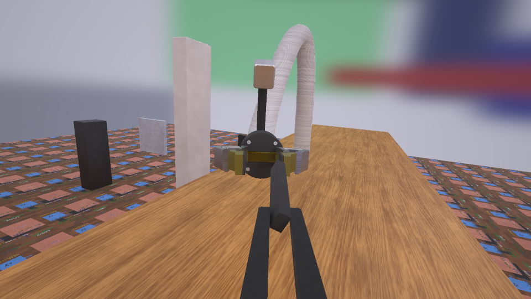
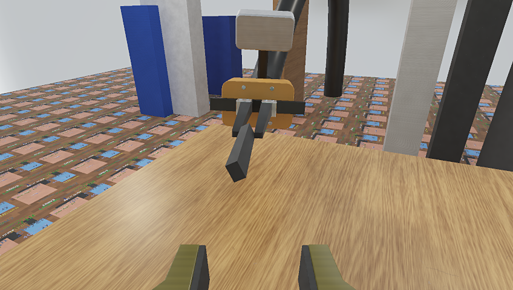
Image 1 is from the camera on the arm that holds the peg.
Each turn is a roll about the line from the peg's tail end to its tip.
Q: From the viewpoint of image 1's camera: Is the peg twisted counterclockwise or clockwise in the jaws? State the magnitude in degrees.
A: 28° clockwise
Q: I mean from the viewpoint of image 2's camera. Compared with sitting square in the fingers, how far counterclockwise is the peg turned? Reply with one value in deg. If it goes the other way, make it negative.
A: +28
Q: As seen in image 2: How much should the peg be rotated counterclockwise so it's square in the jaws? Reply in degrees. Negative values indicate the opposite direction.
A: -28
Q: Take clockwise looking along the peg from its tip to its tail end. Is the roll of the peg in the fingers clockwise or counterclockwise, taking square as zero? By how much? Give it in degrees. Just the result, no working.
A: 28° counterclockwise
